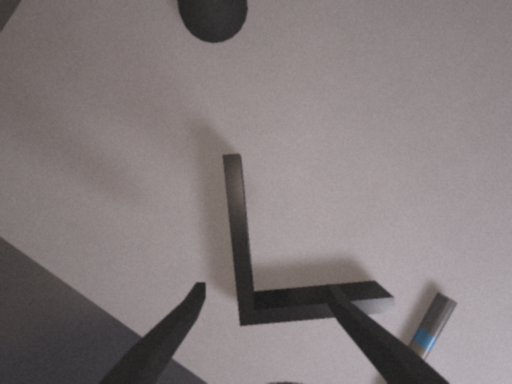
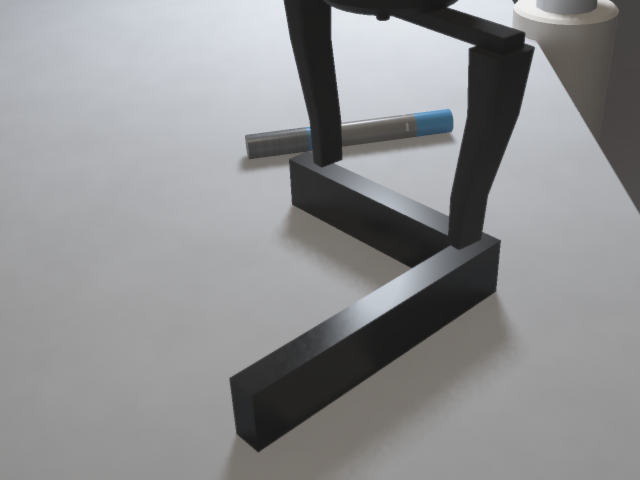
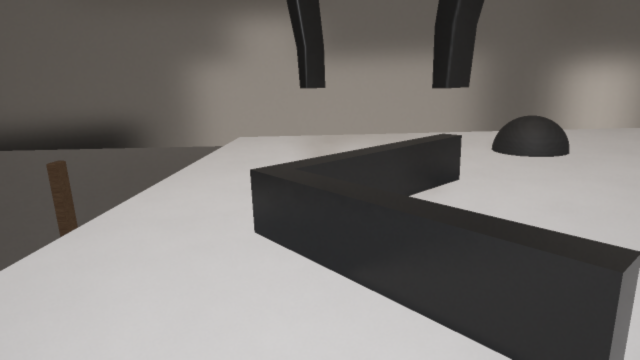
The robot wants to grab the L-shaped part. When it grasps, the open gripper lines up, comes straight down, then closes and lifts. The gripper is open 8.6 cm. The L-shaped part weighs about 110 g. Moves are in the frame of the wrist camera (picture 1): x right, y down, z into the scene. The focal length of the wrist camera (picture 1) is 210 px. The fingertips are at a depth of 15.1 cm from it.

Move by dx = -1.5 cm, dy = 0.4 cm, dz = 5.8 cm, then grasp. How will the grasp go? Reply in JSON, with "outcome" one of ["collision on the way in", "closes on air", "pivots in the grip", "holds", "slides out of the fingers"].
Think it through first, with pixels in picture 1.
Open fingertips: (204, 267) and (291, 269)
Their height above the table: 0.7 cm
Way in: clear.
The fingers overlap it by 2.3 cm from their tips.
Width at the pads: 1.5 cm
Once gripped, the pads press on it about 5° from head-on.
Weight: about 110 g
Center of mass: (276, 266), 3.2 cm horizontally from the middle of where it's gripped
The pads can hold that.
Answer: {"outcome": "holds"}
